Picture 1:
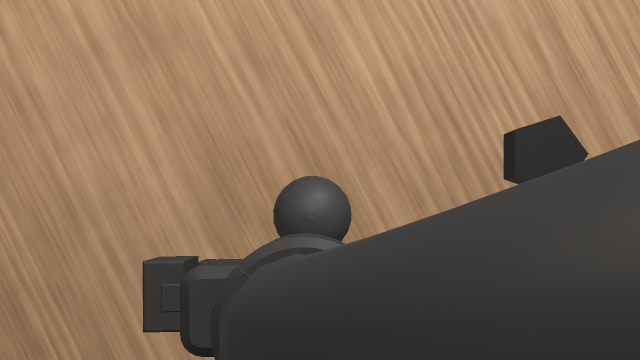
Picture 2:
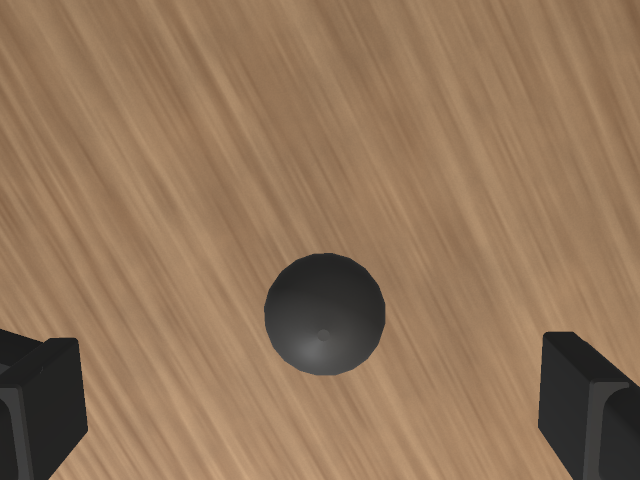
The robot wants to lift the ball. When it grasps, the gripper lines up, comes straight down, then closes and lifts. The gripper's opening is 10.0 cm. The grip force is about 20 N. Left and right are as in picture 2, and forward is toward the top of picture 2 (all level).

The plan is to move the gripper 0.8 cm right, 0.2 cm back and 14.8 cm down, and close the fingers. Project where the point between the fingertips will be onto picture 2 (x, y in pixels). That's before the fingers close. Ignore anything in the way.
(341, 250)

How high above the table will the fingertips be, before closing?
2.9 cm

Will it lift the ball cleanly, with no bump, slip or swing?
No

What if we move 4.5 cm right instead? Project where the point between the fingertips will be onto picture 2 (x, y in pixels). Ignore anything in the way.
(515, 385)

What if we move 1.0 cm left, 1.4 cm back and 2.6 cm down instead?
(276, 390)

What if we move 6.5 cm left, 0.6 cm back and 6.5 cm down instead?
(123, 313)

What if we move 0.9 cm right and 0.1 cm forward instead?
(349, 378)

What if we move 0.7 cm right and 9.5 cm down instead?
(338, 273)

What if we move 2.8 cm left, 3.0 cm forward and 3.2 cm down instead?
(208, 223)

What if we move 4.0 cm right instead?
(493, 385)
